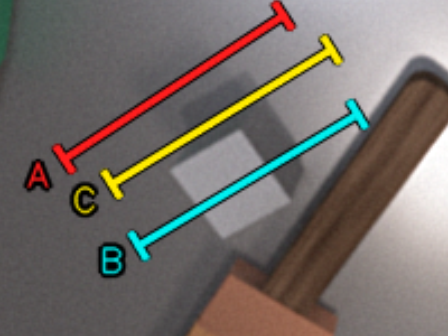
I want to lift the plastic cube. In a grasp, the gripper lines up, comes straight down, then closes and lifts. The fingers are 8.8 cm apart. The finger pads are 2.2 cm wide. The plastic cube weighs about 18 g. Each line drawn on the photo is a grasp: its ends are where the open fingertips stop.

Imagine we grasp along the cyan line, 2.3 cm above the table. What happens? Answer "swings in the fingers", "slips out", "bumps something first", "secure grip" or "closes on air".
secure grip
